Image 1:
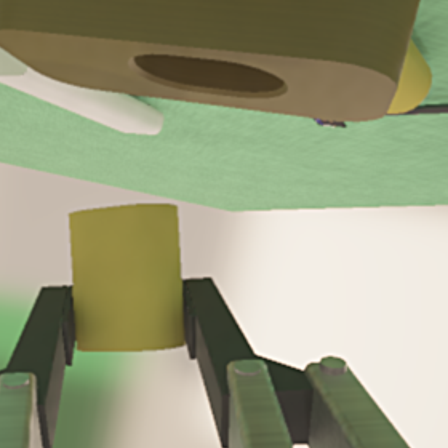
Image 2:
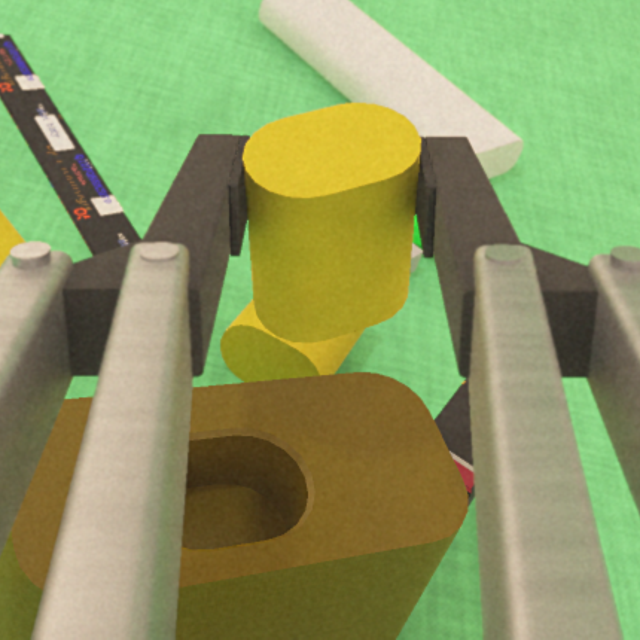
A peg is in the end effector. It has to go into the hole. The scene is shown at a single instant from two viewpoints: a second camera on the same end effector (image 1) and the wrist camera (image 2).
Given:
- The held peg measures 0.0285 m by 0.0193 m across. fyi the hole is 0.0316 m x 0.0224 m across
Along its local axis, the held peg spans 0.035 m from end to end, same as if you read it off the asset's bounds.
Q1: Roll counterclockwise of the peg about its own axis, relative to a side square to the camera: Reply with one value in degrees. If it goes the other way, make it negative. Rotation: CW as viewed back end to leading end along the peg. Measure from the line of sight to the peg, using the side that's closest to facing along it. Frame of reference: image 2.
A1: 22

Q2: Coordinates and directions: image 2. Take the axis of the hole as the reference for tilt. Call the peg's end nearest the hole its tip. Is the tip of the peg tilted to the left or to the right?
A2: The tip is tilted to the right.

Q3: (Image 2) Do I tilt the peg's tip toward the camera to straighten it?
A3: Yes.

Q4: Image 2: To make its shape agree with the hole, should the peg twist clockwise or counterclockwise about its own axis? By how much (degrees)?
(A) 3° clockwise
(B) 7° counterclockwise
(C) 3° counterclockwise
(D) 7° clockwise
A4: A

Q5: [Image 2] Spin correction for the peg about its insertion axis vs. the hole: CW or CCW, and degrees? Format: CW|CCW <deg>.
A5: CW 3

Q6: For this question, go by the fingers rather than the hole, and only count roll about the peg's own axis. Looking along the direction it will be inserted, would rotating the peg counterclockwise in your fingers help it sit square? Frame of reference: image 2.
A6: No

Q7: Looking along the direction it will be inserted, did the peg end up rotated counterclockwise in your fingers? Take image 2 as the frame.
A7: Yes

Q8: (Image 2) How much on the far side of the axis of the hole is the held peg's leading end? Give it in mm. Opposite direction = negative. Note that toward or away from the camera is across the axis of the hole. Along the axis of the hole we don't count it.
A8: 24

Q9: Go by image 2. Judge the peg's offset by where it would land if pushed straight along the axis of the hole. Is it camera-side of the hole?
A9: No.

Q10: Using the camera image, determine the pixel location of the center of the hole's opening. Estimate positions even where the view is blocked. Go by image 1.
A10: (206, 77)

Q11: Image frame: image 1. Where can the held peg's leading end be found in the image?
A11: (122, 210)

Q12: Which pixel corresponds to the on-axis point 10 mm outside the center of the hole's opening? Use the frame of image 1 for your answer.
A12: (195, 127)

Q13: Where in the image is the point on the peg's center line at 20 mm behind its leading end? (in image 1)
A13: (126, 289)

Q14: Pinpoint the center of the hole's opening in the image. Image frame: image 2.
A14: (224, 485)

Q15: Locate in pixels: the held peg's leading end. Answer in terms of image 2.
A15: (331, 292)

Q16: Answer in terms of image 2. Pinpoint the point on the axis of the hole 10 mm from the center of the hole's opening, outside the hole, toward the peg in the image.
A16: (235, 450)

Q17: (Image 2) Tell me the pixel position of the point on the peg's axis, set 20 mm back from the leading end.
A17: (332, 214)

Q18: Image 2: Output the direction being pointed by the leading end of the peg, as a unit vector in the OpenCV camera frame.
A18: [-0.02, 0.72, 0.69]

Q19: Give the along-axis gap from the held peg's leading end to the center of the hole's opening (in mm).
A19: 30

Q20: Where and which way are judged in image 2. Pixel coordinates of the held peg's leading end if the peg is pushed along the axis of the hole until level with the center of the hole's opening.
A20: (292, 399)

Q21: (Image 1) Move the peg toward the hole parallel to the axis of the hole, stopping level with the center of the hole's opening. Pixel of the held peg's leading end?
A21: (146, 91)
